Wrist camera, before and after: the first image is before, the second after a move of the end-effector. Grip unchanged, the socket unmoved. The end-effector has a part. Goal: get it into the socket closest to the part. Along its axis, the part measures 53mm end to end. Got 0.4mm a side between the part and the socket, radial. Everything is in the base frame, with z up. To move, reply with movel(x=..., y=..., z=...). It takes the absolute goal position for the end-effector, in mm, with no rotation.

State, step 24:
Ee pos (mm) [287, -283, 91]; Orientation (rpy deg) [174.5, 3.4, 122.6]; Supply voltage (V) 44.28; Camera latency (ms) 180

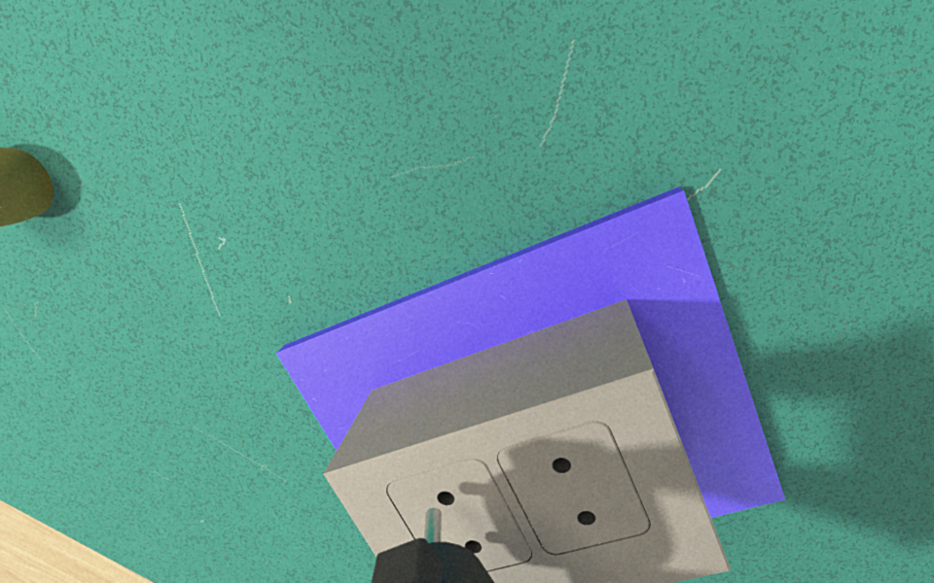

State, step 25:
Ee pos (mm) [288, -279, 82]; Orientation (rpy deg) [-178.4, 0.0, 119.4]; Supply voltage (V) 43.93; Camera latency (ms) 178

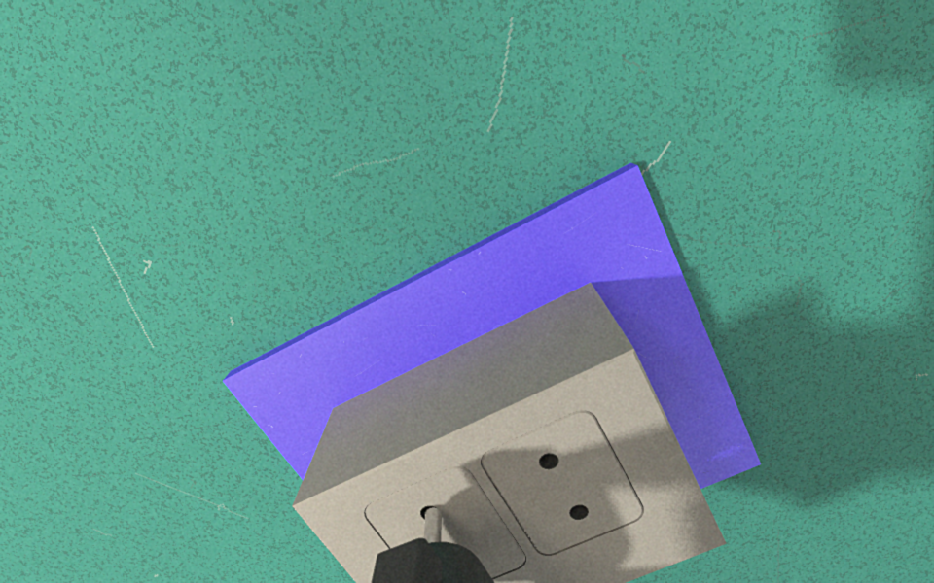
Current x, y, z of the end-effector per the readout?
[288, -279, 82]

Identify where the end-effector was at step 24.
[287, -283, 91]
